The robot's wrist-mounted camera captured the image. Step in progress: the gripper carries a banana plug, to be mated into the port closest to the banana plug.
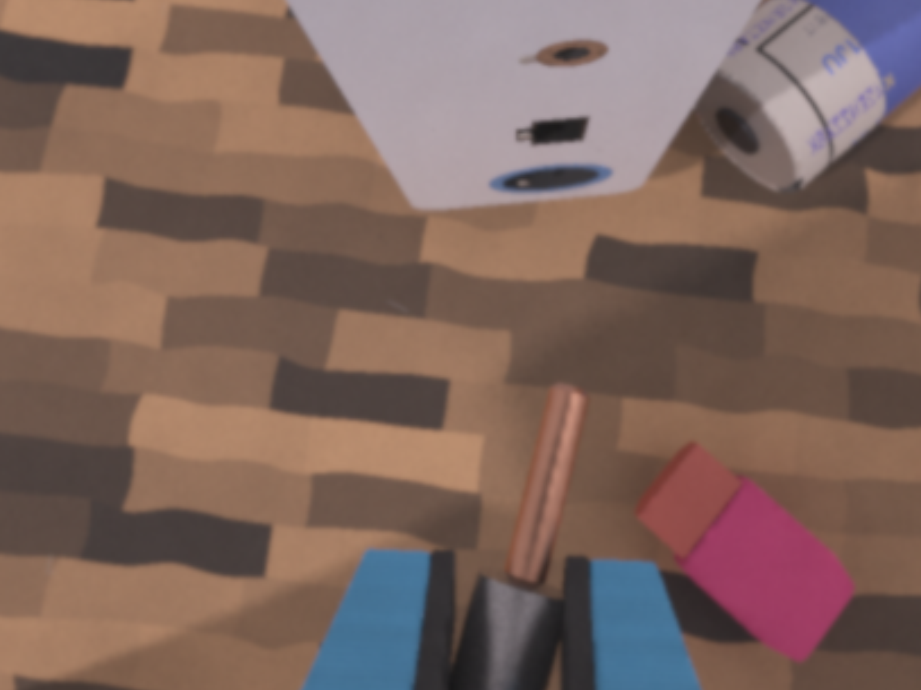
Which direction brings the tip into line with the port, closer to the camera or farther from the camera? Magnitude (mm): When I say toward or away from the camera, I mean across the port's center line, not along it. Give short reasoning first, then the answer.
Tip at (571, 387), port at (571, 53)
Gap along the axis ≈ 35.5 mm
Pushed straight in, it lands at (535, 46)
Its miss has a component of 11.1 px closer to the camera
Scale that way ≈ 3.26 px/mm
Offset = 11.1 / 3.26 = 3.4 mm
Answer: 3.4 mm farther

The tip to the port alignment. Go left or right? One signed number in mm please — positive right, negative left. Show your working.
Tip at (571, 387), port at (571, 53)
Gap along the axis ≈ 35.5 mm
Pushed straight in, it lands at (535, 46)
Its miss has a component of 34.7 px left
Scale that way ≈ 9.2 px/mm
Offset = 34.7 / 9.2 = 3.8 mm
Answer: 3.8

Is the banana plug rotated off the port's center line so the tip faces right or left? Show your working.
Tip at (571, 387)
20 mm back along its center line: (517, 606)
If it were straight, that would be at (594, 610)
The difference has a component of 75.2 px left
At about 10.92 px/mm, that's 75.2 / 10.92 = 6.9 mm
Its back end leans asin(6.9 / 20) = 20° that way, so its tip points right
Answer: right

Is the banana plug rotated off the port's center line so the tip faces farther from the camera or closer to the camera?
farther

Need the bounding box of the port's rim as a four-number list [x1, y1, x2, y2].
[552, 46, 590, 60]

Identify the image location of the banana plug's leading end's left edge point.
(557, 383)

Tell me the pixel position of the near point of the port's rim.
(571, 46)

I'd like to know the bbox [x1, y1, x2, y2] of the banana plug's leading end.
[557, 383, 585, 390]

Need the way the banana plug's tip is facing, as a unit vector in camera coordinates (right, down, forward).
[0.26, -0.92, 0.29]

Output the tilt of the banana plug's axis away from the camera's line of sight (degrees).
86
